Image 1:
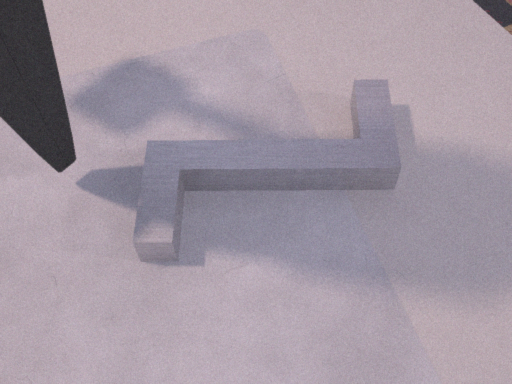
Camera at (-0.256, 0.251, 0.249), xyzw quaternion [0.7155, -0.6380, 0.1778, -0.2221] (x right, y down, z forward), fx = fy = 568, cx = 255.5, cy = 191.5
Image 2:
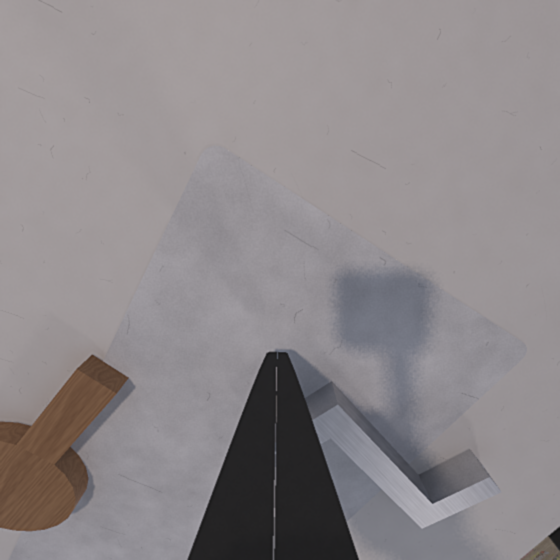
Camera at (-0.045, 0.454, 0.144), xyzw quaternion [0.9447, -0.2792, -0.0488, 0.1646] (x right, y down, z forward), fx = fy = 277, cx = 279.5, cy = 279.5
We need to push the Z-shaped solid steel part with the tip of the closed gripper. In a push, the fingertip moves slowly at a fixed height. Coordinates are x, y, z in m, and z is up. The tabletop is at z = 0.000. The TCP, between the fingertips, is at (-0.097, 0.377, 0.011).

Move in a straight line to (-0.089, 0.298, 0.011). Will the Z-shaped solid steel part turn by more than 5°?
No
